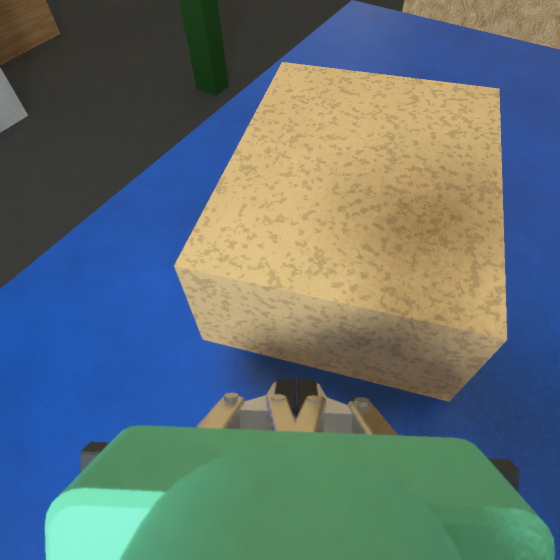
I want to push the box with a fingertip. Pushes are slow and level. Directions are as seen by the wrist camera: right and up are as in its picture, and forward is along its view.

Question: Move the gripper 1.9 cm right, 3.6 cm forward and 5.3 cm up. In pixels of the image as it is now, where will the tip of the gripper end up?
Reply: (334, 265)

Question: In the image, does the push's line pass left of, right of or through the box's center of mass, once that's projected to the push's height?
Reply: Through it

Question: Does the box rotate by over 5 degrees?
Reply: No.

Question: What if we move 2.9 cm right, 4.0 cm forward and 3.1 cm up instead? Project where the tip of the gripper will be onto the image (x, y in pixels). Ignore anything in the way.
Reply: (352, 310)

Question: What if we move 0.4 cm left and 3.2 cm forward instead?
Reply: (285, 380)
